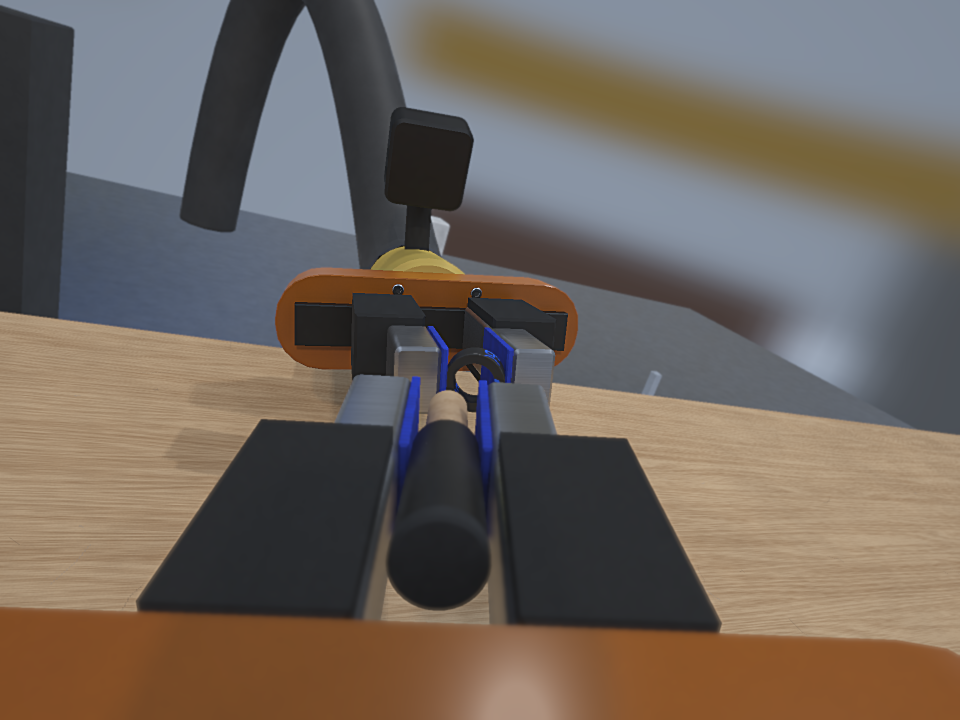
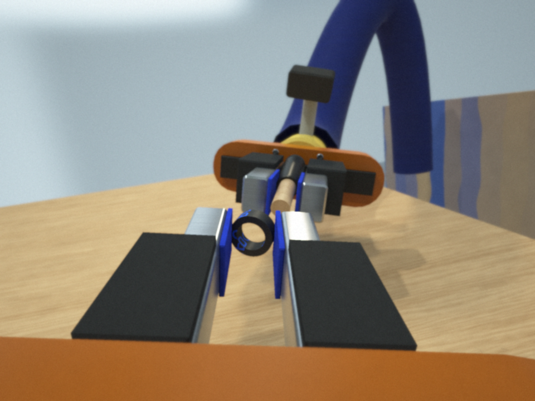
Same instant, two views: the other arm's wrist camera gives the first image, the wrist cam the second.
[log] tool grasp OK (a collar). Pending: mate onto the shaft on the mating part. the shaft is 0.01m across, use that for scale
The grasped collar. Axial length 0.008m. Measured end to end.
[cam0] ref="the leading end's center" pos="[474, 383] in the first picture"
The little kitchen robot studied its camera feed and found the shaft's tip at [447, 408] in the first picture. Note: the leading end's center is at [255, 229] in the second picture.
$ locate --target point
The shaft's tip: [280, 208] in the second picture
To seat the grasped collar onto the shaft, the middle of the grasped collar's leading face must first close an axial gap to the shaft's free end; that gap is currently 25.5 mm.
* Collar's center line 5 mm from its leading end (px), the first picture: [474, 378]
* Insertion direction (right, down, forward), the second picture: [0.18, -0.40, 0.90]
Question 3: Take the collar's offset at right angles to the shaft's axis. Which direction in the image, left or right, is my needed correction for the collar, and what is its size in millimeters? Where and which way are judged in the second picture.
Right, 7.4 mm
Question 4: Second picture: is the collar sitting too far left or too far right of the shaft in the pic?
too far left
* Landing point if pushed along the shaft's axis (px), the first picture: [476, 407]
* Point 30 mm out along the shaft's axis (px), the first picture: [449, 380]
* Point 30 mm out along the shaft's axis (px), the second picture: [270, 238]
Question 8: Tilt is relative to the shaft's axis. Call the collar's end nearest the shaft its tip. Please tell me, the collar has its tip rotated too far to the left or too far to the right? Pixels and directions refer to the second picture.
Too far to the right.
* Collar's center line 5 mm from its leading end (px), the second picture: [252, 234]
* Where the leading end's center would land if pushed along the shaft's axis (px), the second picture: [265, 205]
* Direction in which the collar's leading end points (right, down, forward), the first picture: [-0.04, 0.27, -0.96]
